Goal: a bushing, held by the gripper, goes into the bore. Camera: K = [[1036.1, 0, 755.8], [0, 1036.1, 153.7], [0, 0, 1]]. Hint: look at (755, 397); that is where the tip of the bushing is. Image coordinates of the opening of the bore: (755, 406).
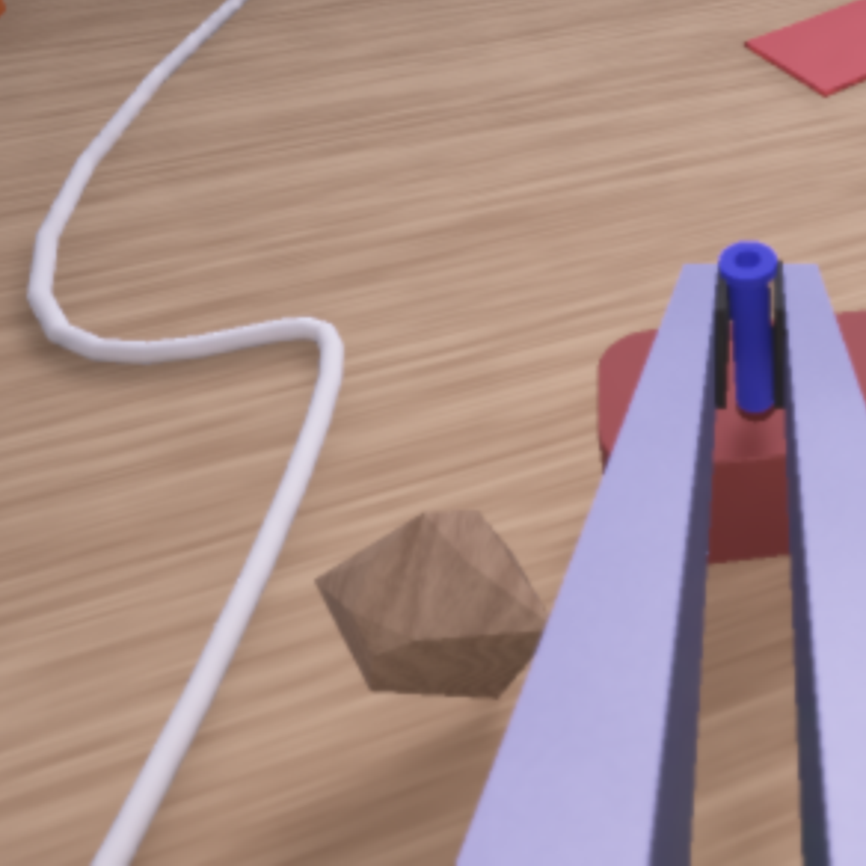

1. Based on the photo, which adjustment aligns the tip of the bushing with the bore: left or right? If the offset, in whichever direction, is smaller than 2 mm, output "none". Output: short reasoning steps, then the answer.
Tip at (755, 397), bore at (755, 406)
Gap along the axis ≈ 3.9 mm
Pushed straight in, it lands at (755, 413)
Its miss has a component of 0.4 px left
Scale that way ≈ 5.97 px/mm
Offset = 0.4 / 5.97 = 0.1 mm
So: none
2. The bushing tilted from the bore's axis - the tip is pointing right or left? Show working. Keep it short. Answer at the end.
Tip at (755, 397)
20 mm back along its center line: (750, 306)
If it were straight, that would be at (755, 307)
The difference has a component of 4.9 px left
At about 6.5 px/mm, that's 4.9 / 6.5 = 0.8 mm
Its back end leans asin(0.8 / 20) = 2° that way, so its tip points right
So: right
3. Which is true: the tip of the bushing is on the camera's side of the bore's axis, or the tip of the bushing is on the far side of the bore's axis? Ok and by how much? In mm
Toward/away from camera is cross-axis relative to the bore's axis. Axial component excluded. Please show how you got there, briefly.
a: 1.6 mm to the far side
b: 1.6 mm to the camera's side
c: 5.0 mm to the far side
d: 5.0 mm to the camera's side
Tip at (755, 397), bore at (755, 406)
Gap along the axis ≈ 3.9 mm
Pushed straight in, it lands at (755, 413)
Its miss has a component of 7.6 px towards the camera
Scale that way ≈ 4.61 px/mm
Offset = 7.6 / 4.61 = 1.6 mm
So: b
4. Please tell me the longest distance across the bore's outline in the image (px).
41 px
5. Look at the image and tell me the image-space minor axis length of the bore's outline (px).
31 px
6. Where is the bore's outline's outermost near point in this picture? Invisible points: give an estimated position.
(755, 421)
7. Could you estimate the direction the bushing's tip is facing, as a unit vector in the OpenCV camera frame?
[0.04, 0.83, 0.56]
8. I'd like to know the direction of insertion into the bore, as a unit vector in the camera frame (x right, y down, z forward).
[0.00, 0.82, 0.57]
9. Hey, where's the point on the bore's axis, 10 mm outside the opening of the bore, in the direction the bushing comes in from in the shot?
(755, 363)
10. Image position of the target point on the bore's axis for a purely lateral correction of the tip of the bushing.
(755, 389)
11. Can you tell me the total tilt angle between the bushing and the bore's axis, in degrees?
2 degrees
